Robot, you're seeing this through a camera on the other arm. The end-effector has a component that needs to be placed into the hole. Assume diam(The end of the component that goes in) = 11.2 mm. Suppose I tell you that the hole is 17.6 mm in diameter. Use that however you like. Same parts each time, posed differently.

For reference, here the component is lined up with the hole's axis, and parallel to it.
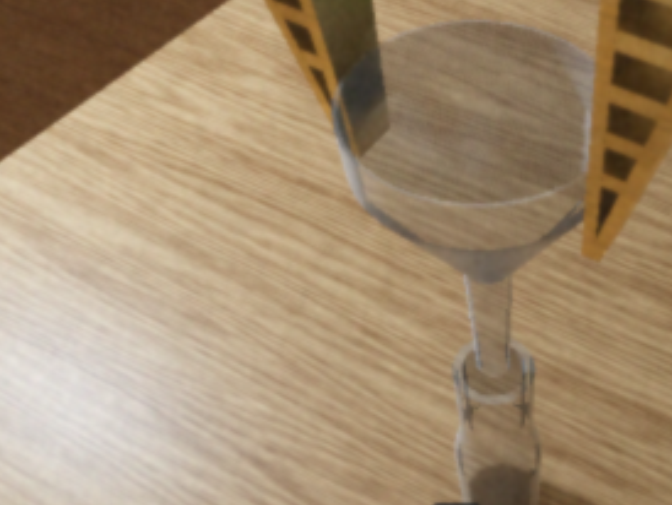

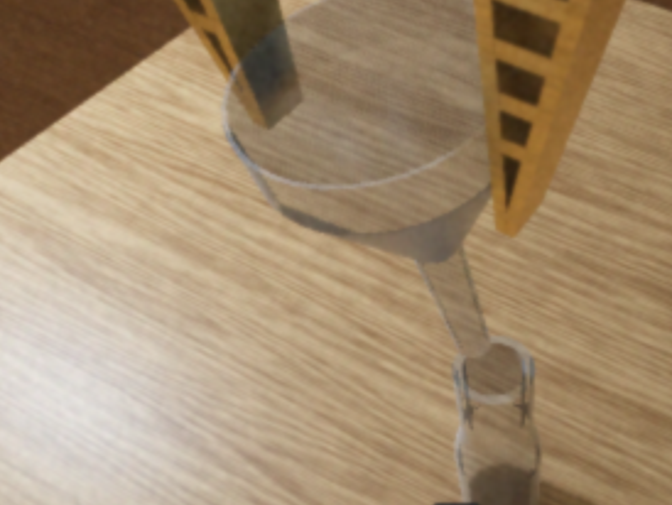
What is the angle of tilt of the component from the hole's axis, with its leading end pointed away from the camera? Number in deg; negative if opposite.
2

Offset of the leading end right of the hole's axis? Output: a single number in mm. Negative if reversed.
-4.8

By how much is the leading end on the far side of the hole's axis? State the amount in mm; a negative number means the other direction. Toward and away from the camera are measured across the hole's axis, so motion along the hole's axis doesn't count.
2.0

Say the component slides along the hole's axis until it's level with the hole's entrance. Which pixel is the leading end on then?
(475, 363)

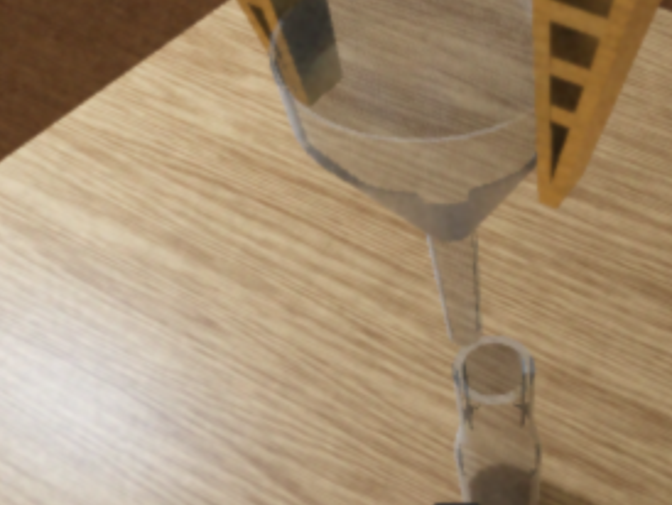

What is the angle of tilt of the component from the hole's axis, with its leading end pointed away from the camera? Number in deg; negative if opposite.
0

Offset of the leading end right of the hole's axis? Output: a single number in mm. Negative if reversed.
-6.8

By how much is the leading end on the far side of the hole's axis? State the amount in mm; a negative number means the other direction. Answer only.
4.7

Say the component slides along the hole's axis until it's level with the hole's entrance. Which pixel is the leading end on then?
(468, 356)

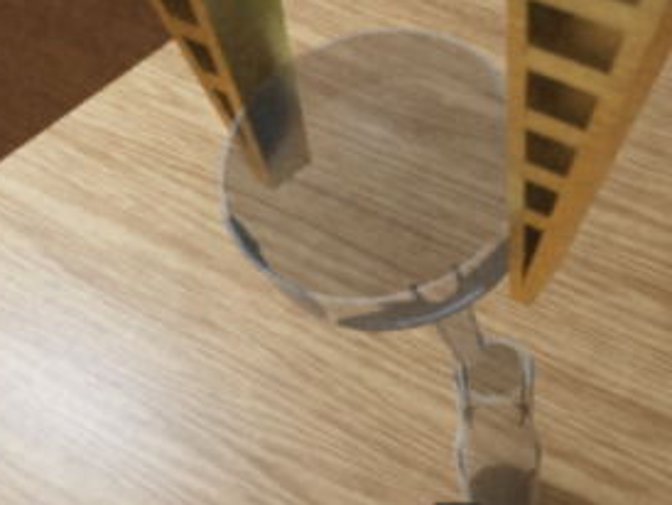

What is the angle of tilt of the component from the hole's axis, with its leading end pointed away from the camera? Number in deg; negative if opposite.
12

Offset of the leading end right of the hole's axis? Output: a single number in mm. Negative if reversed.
-5.9

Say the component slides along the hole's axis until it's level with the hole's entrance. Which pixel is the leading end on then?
(472, 368)

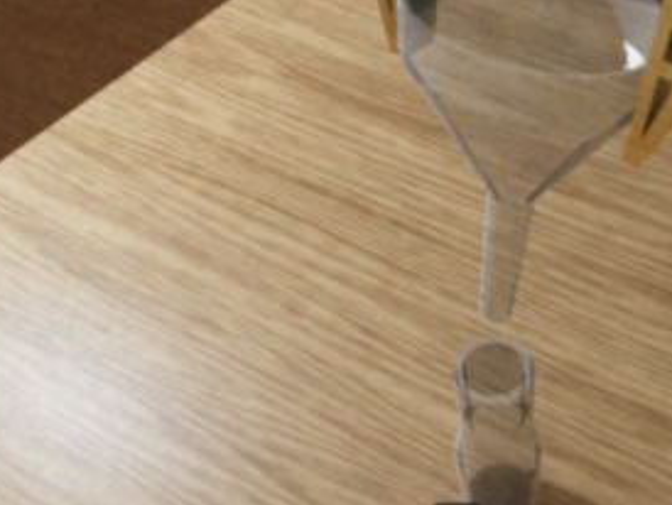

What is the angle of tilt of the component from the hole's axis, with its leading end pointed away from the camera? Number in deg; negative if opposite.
-5

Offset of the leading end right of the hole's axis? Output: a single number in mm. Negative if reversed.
1.4

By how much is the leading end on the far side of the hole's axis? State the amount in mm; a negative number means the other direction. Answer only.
12.4

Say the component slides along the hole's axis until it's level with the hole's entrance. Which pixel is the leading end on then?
(496, 332)

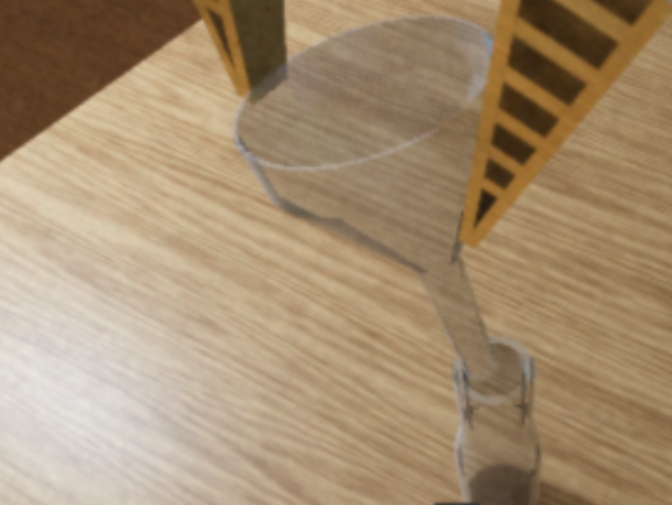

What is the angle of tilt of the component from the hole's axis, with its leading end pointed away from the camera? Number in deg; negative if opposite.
-8

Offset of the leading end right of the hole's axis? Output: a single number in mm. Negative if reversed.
-3.3

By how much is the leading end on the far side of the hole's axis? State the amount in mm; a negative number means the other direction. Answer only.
-1.5

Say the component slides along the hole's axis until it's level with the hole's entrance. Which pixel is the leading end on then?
(482, 374)

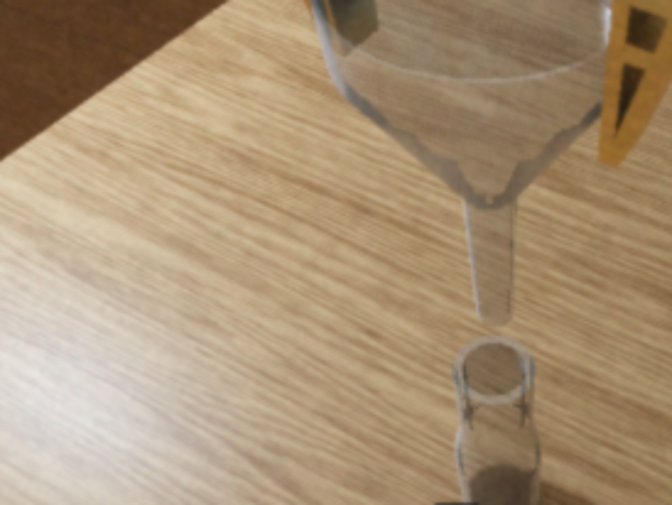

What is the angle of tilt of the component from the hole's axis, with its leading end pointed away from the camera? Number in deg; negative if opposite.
0

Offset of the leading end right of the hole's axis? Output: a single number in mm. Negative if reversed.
1.1

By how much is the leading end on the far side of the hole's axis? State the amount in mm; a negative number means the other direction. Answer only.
1.8

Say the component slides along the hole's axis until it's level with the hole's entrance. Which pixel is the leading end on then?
(497, 363)

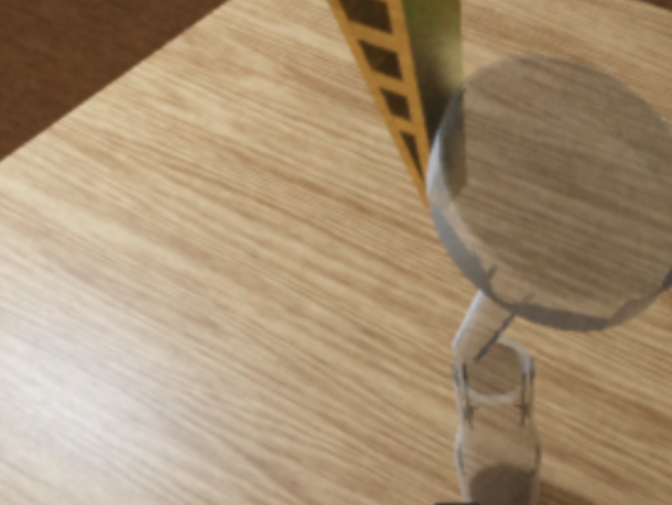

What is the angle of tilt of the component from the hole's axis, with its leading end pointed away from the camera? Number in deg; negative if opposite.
14

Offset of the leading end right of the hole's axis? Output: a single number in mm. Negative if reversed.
-6.5

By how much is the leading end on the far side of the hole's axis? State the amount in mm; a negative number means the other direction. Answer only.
5.2

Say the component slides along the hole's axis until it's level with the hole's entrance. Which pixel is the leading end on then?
(468, 354)
